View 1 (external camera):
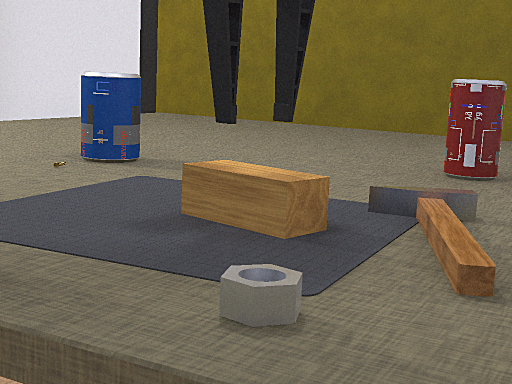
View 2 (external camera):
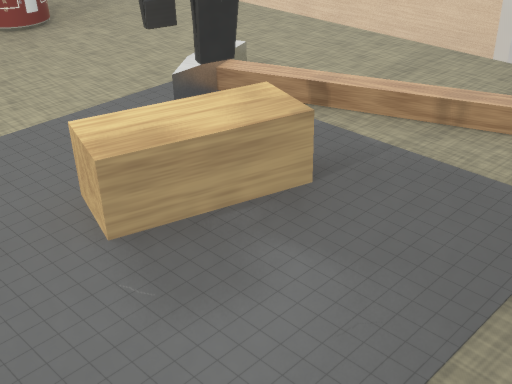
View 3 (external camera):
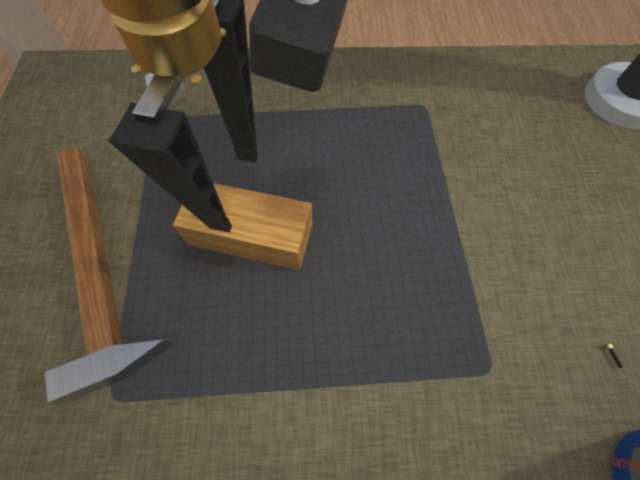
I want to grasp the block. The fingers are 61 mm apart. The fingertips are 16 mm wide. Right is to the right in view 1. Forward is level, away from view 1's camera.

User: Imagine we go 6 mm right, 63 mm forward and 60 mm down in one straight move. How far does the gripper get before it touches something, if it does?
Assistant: About 58 mm
